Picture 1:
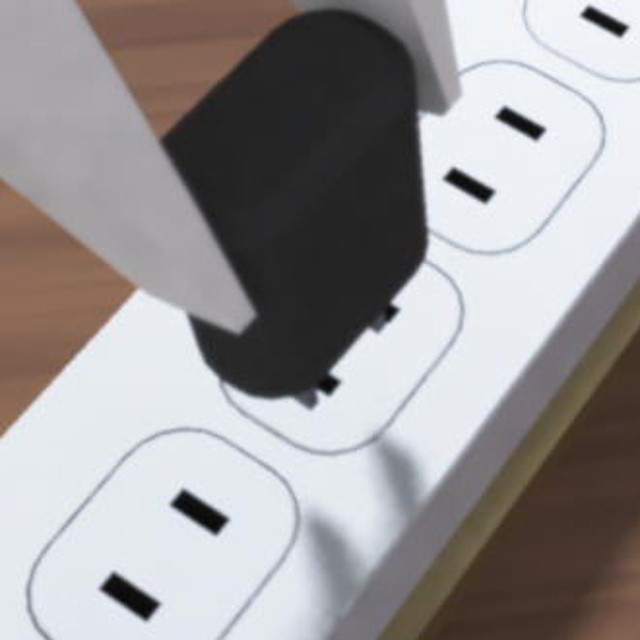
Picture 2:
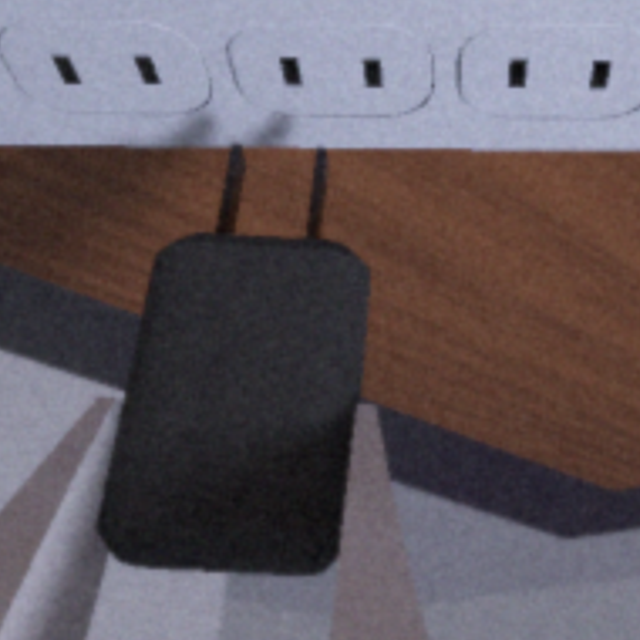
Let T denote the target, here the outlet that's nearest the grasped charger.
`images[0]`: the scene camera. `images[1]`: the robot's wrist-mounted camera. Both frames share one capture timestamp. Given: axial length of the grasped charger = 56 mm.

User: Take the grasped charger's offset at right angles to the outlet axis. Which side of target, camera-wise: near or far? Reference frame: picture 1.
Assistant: Near.

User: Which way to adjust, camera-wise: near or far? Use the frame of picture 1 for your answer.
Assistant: Far.

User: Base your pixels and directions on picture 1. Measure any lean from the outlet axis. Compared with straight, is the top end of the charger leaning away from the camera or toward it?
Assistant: Toward

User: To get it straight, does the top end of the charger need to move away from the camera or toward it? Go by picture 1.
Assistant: Away

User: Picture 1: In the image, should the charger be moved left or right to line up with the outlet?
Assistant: Right

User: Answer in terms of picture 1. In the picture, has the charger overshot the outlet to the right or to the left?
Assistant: It has overshot to the left.

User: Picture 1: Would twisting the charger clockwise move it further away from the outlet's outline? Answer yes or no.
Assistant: Yes

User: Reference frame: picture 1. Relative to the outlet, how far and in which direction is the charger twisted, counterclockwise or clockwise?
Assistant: It's twisted 3° clockwise.
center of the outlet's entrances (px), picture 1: [342, 338]
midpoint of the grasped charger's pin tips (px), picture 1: [329, 355]
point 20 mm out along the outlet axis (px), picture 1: [328, 262]
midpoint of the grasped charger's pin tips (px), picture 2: [281, 153]
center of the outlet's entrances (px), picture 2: [332, 72]
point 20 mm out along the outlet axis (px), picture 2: [320, 186]
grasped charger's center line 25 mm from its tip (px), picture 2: [257, 313]
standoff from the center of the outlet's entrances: 12 mm
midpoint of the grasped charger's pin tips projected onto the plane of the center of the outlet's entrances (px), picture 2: [289, 89]
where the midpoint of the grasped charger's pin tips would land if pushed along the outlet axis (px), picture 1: [338, 397]
